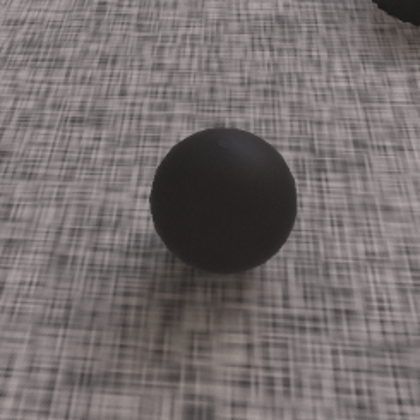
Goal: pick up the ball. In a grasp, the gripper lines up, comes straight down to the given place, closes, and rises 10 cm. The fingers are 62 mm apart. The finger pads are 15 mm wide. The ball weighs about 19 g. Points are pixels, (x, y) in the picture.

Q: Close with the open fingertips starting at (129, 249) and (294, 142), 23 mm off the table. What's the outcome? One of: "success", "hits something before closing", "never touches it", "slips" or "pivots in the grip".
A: success
